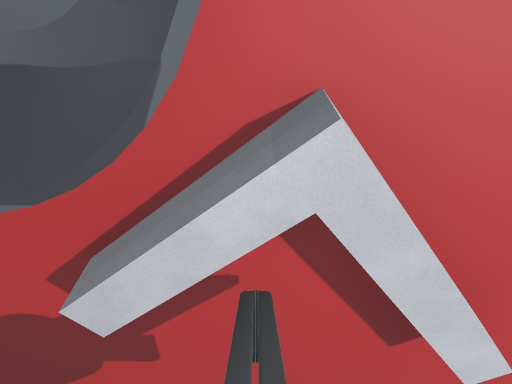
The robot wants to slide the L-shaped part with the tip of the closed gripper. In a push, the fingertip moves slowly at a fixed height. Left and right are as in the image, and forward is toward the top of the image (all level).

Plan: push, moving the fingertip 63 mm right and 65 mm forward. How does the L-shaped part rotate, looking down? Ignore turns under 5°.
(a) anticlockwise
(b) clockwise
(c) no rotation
c
